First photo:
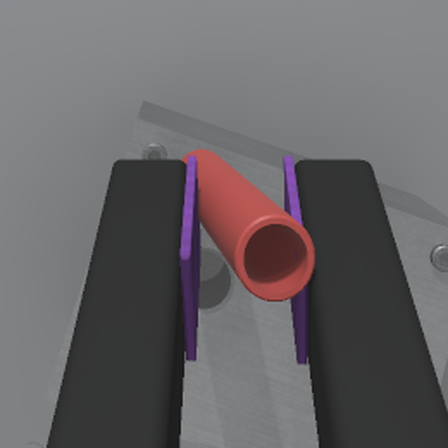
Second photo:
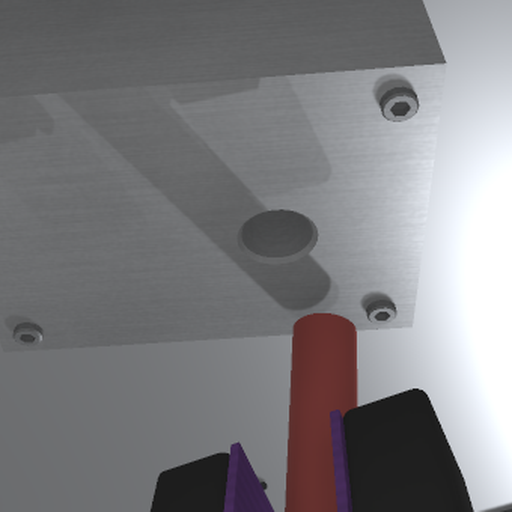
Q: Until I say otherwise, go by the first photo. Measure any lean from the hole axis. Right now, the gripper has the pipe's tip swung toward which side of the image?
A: Left
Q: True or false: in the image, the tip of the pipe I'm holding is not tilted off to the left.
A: False
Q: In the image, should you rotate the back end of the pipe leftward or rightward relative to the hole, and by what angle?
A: Leftward, 7.7°
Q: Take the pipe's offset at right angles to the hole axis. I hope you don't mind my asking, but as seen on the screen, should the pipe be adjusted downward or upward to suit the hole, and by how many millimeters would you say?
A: Downward, 19.7 mm
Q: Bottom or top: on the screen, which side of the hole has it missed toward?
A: top
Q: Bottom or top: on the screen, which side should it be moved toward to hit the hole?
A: bottom
